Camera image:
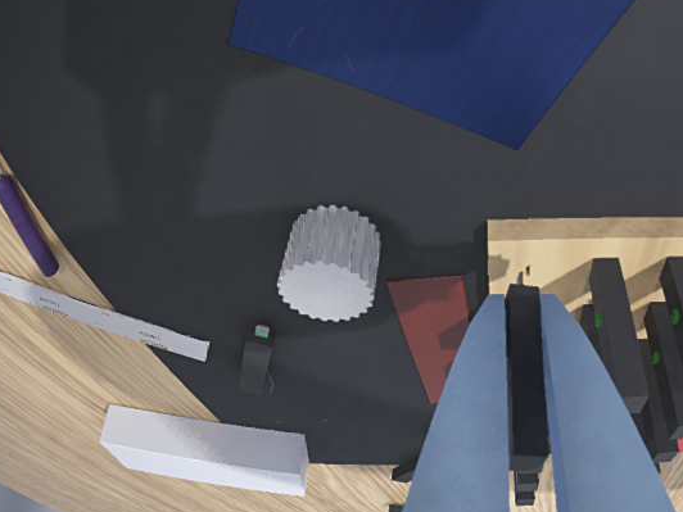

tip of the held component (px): [519, 276]
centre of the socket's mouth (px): [527, 270]
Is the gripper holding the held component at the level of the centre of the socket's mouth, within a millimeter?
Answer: no
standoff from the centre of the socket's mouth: 11 mm
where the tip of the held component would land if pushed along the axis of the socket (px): [516, 247]
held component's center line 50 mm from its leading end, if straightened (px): [532, 438]
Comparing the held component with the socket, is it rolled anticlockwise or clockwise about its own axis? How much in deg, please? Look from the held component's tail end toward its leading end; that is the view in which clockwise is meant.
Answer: Hard to tell from this view: probably between 21.0 degrees clockwise and 8.0 degrees anticlockwise. I'd look again from closer, or from another side.
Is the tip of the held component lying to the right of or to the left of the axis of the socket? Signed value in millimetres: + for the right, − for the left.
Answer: -3
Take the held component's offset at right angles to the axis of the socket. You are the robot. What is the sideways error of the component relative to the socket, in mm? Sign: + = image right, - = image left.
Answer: -3 mm
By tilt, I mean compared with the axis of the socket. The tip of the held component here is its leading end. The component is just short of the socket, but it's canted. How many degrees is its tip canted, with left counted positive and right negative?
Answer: -2.3°
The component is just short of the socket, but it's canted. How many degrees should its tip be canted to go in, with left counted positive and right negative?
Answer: +2.3°
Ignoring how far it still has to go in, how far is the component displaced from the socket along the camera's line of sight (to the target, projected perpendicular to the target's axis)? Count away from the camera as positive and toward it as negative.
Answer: -12 mm
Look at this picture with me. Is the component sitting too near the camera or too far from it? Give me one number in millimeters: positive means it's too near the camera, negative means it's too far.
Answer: +12 mm
